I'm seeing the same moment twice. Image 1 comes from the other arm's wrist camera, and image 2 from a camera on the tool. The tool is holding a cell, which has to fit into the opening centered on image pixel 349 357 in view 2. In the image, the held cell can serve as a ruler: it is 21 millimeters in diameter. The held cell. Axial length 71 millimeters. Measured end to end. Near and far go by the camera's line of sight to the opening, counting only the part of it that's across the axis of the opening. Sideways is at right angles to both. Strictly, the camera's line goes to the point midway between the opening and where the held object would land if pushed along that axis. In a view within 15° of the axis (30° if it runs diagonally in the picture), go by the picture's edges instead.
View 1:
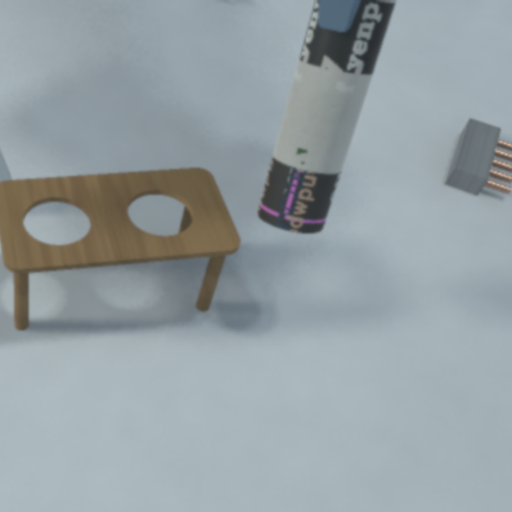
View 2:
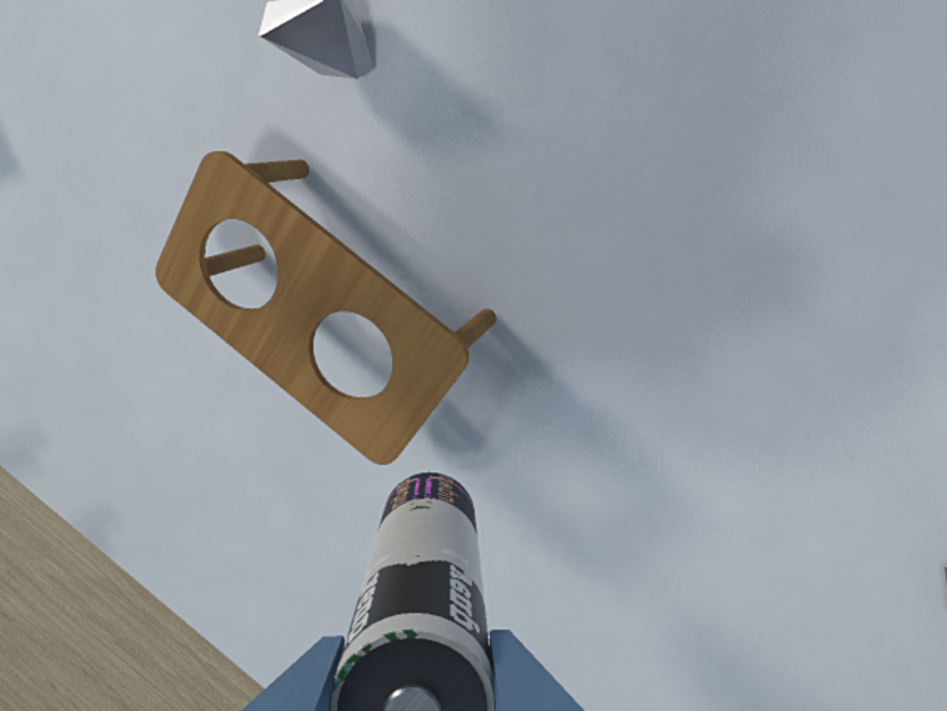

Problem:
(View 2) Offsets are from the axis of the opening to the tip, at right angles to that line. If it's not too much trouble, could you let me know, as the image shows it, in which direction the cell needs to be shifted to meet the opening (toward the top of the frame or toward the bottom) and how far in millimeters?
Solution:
Toward the top of the frame, 39.1 mm

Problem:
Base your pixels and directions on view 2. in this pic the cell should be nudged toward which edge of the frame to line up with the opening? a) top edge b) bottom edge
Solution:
a

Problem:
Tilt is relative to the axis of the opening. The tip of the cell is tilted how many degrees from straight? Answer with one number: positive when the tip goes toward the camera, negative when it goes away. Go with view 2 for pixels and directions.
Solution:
-23°

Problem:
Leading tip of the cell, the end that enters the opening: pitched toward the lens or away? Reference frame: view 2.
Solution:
Away
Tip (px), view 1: (289, 221)
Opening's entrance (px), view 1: (160, 212)
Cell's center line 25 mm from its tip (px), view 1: (312, 143)
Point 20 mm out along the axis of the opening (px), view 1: (170, 163)
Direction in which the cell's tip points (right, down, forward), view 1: [-0.15, 0.86, 0.48]
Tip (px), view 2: (429, 515)
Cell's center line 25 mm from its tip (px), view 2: (425, 561)
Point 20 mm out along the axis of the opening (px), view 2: (303, 387)
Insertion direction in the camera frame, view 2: [0.31, -0.31, 0.90]
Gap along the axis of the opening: 6.6 mm
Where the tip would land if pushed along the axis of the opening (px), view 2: (439, 501)
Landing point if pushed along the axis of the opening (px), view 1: (283, 236)
